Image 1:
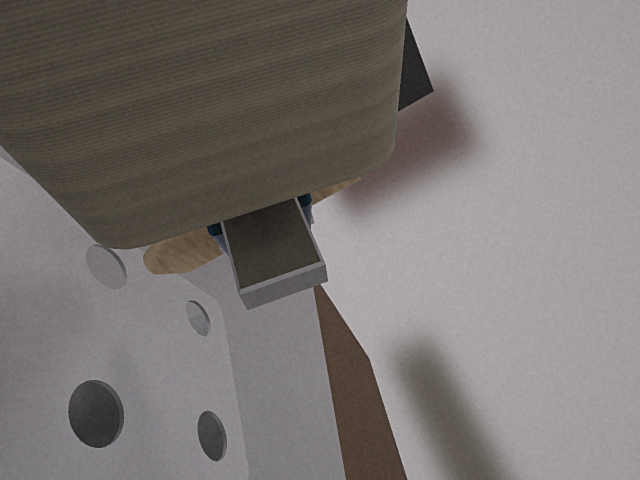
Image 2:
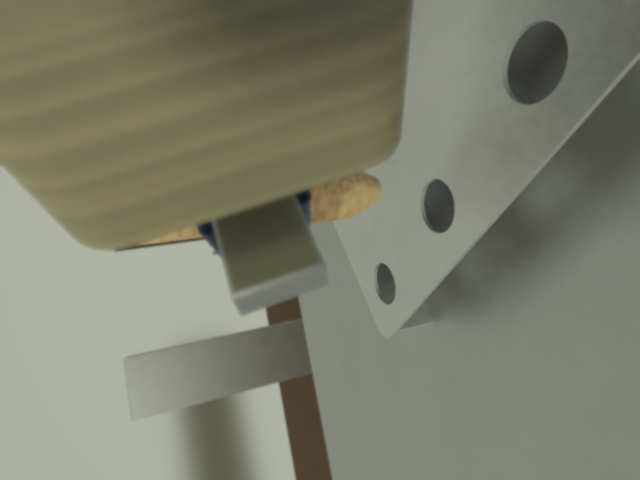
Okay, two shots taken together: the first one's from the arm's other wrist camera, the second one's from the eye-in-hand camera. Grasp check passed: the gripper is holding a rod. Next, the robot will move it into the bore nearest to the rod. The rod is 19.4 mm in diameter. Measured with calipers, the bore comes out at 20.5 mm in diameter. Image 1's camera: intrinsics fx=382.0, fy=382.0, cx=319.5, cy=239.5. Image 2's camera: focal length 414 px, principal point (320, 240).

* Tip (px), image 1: (152, 263)
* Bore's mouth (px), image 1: (107, 266)
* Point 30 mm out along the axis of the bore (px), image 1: (169, 231)
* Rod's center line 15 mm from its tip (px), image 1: (185, 245)
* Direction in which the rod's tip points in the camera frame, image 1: [-0.88, 0.46, 0.13]
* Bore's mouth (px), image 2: (436, 206)
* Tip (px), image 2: (375, 189)
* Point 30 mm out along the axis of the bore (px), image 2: (365, 215)
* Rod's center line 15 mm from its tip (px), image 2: (338, 193)
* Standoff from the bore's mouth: 21.3 mm
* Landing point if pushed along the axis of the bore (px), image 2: (423, 184)
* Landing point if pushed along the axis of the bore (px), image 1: (106, 289)
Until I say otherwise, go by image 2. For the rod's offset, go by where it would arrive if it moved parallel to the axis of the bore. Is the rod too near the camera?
No
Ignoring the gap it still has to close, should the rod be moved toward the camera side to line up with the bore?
Yes
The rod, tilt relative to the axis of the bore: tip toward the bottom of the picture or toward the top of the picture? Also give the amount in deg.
0°
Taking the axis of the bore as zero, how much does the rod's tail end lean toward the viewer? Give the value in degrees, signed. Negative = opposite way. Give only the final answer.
0
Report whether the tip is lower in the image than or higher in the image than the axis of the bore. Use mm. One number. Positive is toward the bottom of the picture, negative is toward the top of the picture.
-8.9
